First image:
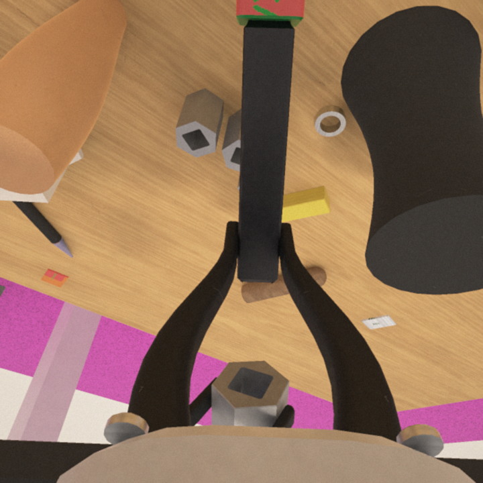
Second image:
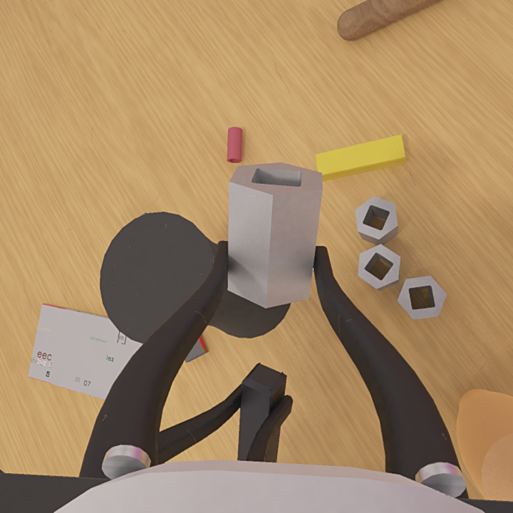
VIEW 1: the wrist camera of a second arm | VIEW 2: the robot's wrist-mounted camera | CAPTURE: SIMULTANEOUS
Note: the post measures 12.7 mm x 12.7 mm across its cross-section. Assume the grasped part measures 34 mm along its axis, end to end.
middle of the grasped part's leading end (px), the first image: (250, 382)
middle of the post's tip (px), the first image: (256, 275)
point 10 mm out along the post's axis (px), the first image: (255, 302)
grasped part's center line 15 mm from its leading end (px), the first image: (249, 415)
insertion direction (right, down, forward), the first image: [0.03, -0.93, -0.37]
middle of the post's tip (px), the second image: (264, 375)
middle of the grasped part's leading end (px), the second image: (270, 282)
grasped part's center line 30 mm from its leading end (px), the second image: (276, 191)
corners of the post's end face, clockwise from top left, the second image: (259, 361), (284, 372), (271, 390), (245, 378)
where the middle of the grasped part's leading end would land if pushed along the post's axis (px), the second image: (261, 380)
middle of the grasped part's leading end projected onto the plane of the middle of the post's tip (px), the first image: (255, 280)

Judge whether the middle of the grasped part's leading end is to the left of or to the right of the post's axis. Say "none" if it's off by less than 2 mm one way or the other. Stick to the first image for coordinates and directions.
none

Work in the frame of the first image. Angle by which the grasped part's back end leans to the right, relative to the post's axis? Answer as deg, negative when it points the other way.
0

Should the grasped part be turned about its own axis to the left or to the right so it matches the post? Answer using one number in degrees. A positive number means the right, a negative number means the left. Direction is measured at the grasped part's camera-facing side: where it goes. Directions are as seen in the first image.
22

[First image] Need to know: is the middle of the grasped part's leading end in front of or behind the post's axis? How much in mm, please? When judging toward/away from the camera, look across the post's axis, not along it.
in front, 3 mm

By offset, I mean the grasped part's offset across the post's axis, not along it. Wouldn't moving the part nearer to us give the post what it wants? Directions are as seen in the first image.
No

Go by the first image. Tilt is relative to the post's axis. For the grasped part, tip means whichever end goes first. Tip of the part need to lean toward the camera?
Yes
